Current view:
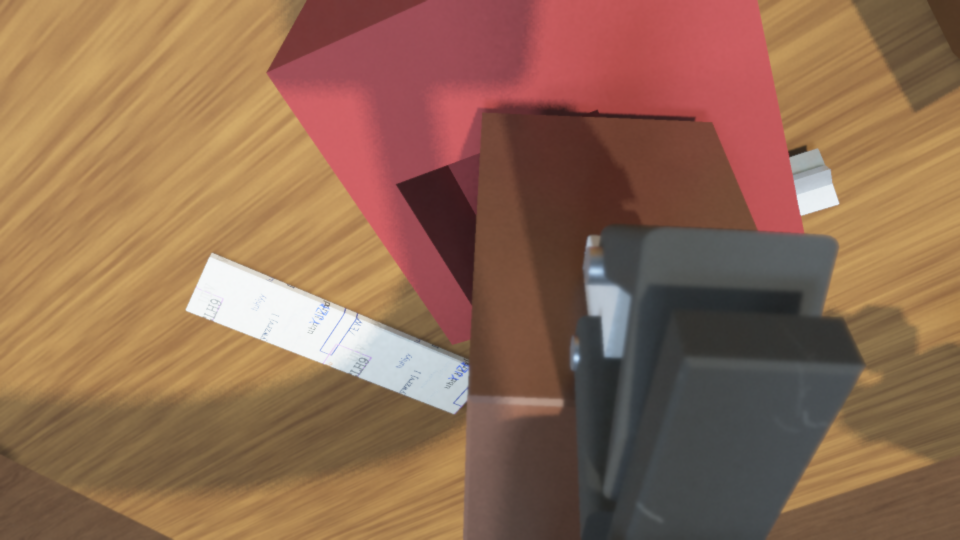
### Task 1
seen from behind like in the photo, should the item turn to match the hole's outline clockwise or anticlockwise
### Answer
anticlockwise
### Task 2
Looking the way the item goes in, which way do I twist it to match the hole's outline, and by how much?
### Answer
Counterclockwise, 26°
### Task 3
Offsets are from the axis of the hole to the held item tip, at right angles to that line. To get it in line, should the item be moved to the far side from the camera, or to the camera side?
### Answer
To the far side from the camera, 10.8 mm.
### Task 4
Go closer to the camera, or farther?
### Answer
Farther.
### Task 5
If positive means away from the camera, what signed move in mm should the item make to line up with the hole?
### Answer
+10.8 mm
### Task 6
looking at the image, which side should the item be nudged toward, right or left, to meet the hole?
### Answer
left
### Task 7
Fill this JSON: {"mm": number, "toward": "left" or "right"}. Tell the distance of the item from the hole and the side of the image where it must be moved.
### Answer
{"mm": 12.3, "toward": "left"}
